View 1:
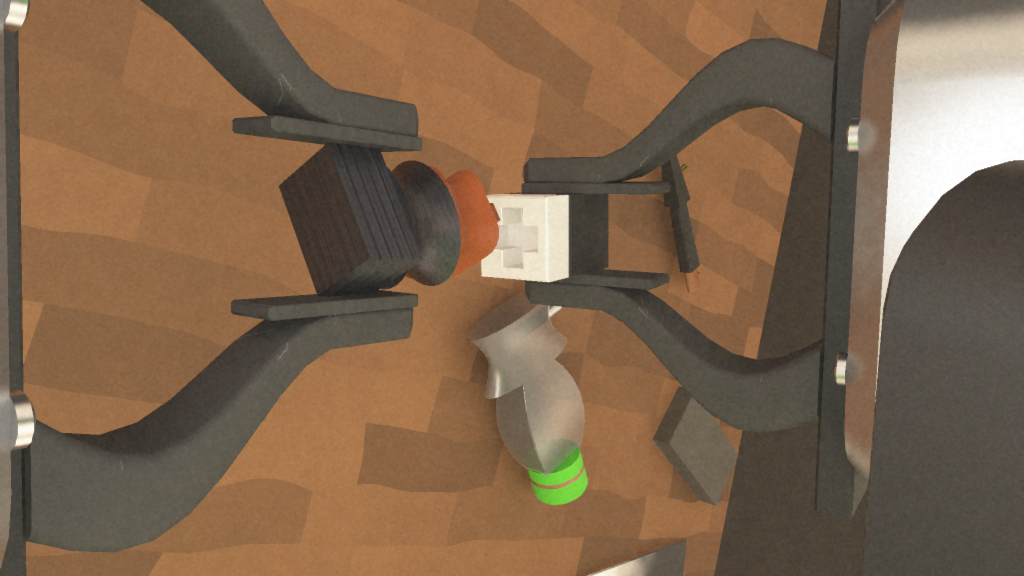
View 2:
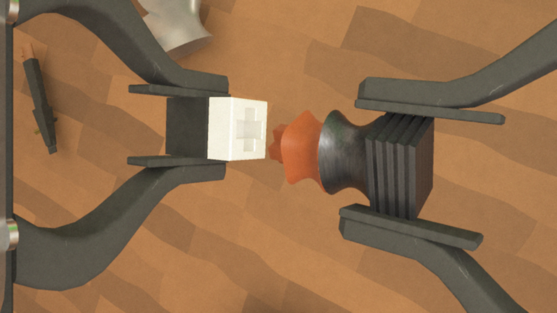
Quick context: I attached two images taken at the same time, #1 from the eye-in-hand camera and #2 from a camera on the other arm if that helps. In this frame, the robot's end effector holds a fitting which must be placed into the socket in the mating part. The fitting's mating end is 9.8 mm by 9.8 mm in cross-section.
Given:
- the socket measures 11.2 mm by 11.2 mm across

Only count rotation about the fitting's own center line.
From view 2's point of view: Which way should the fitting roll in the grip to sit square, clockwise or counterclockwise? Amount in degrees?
clockwise, 30°
